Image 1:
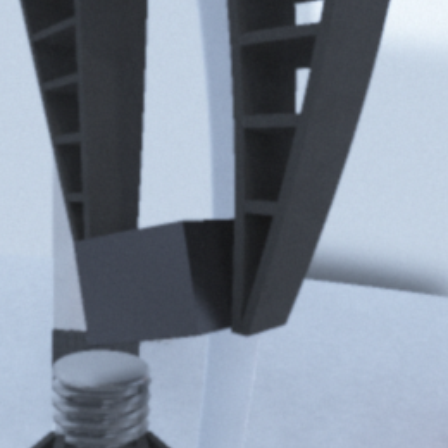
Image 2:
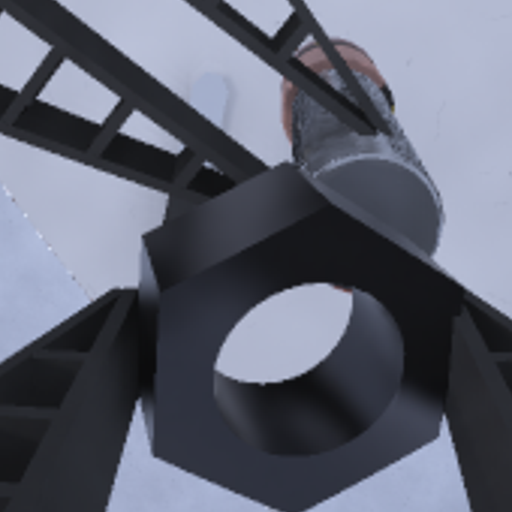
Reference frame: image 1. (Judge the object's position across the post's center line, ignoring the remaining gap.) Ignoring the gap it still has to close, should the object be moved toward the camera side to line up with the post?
No

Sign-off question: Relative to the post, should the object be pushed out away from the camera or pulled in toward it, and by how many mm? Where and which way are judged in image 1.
Out away from the camera, 4.7 mm

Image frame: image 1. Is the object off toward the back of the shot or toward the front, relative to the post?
Toward the front

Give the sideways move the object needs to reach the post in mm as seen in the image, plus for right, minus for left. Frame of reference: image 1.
-16.4 mm

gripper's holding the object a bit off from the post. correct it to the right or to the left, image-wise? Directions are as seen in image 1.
to the left

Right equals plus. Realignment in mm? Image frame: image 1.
-16.4 mm

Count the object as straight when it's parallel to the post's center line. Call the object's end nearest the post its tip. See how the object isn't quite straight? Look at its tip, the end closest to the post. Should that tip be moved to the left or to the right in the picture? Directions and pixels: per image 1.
Left

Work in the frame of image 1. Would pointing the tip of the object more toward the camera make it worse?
Yes

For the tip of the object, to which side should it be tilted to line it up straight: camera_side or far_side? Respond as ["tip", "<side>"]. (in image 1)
["tip", "far_side"]

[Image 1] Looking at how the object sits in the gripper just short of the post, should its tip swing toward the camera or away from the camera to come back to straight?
Its tip should swing 11° away from the camera.
